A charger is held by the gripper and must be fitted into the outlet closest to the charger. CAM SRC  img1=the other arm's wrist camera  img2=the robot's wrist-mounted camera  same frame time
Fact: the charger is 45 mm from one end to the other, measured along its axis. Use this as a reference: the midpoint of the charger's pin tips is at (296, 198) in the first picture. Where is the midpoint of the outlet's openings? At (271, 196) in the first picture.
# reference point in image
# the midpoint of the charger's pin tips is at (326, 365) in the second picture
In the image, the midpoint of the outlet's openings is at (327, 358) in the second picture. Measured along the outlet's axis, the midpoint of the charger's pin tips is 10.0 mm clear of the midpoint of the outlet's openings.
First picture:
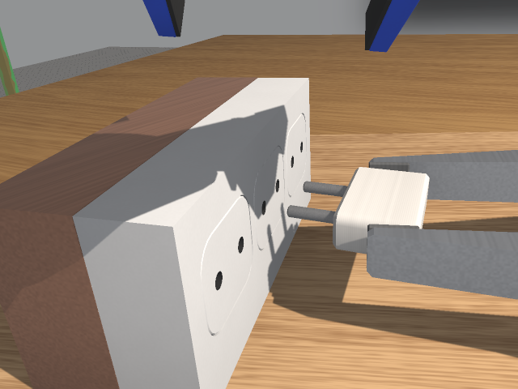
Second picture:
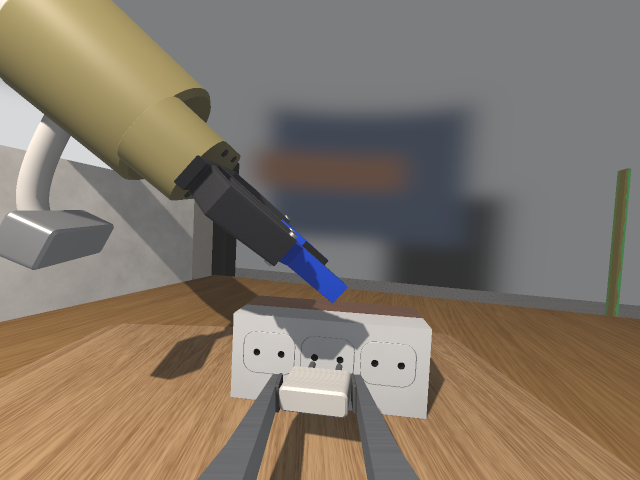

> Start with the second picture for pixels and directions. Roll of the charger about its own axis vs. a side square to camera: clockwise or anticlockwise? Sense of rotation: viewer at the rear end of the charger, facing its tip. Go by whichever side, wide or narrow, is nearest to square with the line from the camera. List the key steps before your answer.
Across its tip, its midline runs from (310, 363) to (342, 366)
Square to the camera, that would run from (311, 358) to (341, 371)
So it's rolled about 20° anticlockwise
=> Anticlockwise
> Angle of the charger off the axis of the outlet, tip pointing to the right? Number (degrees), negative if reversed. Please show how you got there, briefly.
Tip at (326, 365)
30 mm back along its center line: (317, 388)
If it were straight, that would be at (321, 388)
The difference has a component of 4.4 px to the left
At about 1.66 px/mm, that's 4.4 / 1.66 = 2.7 mm
Its rear end leans asin(2.7 / 30) = 5° that way, so its tip points to the right
=> 5
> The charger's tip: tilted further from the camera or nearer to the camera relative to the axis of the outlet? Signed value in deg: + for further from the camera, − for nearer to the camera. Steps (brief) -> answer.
If it were straight, the charger would be seen about 26° from end-on
It's seen about 28° from end-on
Its rear end leans 28 - 26 = 2° further from the camera, so its tip points nearer to the camera
=> -2
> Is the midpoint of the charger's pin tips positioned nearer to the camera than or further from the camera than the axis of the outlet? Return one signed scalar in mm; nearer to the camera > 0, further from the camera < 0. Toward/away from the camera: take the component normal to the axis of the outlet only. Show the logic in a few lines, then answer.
The second picture: tip at (326, 365), outlet at (327, 358)
The first picture: tip at (296, 198), outlet at (271, 196)
Let g be the gap along the axis, d the offset away from the second picture's camera, and s the offset to the right in the second picture
s ≈ 0.1 mm
In the second picture it looks 4.1 mm out along the axis: 0.42 g + 0.91 d = 4.1
In the first picture it looks 9.7 mm out along the axis: 0.96 g + 0.09 d + 0.25 s = 9.7
Solving: g = 10.1 mm, d = -0.2 mm
=> 0.2
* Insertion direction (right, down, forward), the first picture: [-0.95, -0.07, 0.29]
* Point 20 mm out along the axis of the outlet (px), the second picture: (324, 371)
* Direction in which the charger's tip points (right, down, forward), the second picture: [0.19, -0.04, 0.98]
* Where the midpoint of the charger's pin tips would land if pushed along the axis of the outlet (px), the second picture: (327, 358)
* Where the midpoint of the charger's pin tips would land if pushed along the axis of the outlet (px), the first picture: (271, 196)
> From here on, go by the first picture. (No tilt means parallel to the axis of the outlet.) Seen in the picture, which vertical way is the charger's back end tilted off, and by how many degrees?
Down, 3°
